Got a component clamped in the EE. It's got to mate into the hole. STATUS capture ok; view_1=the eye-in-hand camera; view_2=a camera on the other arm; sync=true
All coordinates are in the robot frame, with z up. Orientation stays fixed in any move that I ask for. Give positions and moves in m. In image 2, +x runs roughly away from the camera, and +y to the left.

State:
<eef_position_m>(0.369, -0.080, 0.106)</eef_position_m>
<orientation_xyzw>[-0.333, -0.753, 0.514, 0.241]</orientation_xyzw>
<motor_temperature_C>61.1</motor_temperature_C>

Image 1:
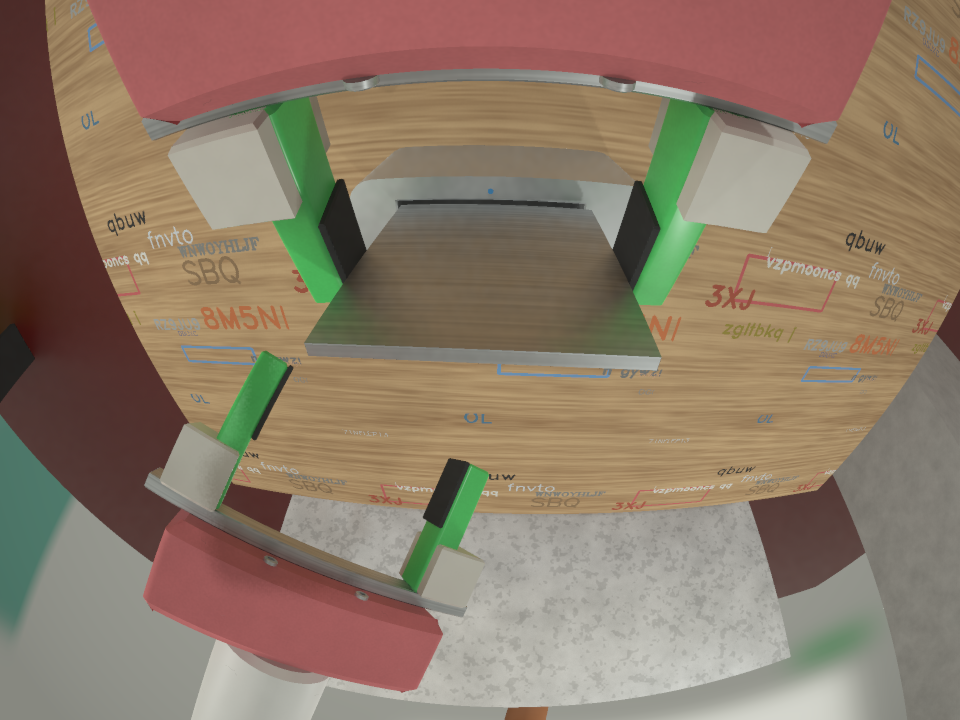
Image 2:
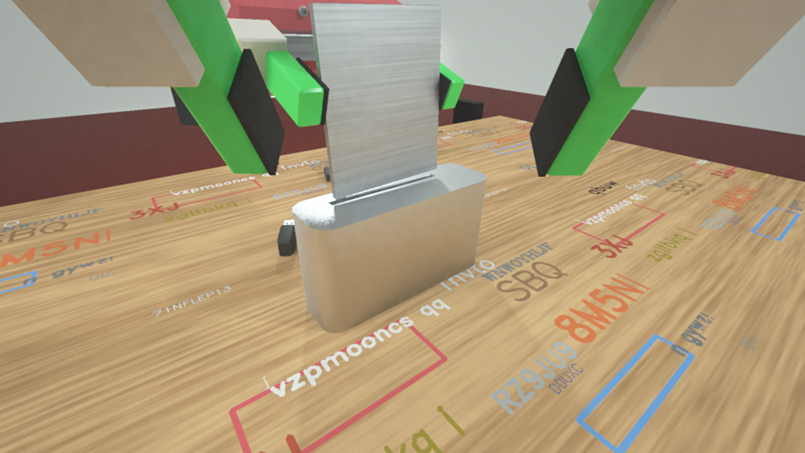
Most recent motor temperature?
61.1 C

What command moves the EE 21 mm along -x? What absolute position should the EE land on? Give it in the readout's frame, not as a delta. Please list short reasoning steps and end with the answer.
Now at (0.369, -0.080, 0.106)
Move by (-0.021, 0.000, 0.000)
x: 0.369 - 0.021 = 0.348
y: -0.080 + 0.000 = -0.080
z: 0.106 + 0.000 = 0.106
So: (0.348, -0.080, 0.106)
